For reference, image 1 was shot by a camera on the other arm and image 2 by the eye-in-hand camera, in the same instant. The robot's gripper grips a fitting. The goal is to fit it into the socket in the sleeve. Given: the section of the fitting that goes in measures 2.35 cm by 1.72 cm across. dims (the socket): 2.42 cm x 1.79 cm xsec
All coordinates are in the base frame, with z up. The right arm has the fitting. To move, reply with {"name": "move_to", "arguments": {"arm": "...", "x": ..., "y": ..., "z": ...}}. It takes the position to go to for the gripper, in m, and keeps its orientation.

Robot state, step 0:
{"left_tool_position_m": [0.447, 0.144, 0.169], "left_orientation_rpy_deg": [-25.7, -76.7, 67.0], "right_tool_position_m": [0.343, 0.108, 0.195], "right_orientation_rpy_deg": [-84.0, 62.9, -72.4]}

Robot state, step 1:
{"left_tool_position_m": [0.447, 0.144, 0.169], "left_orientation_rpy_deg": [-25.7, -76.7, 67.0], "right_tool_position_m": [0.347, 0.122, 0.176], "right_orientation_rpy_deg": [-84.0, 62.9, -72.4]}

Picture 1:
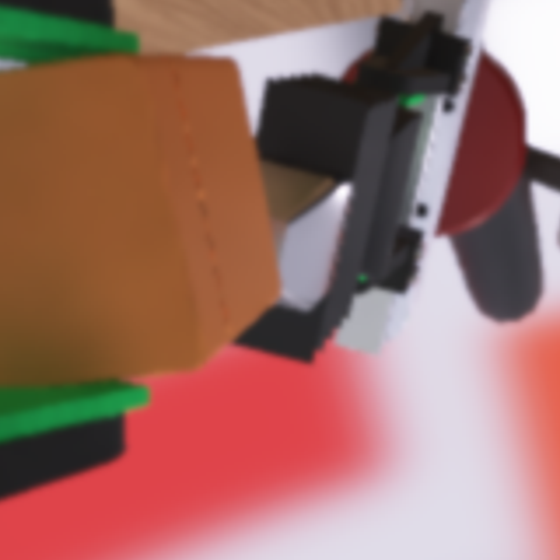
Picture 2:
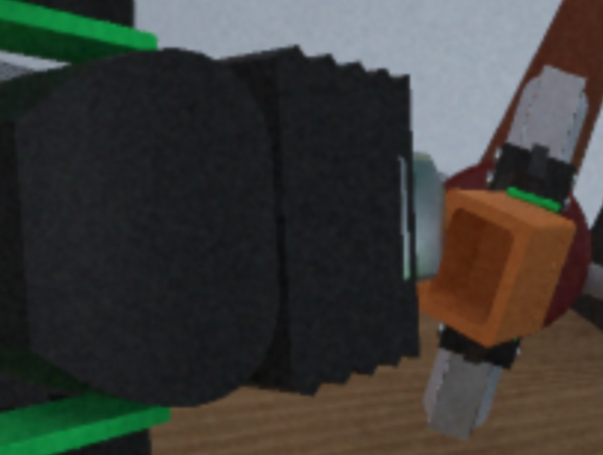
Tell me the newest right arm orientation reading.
[-84.0, 62.9, -72.4]
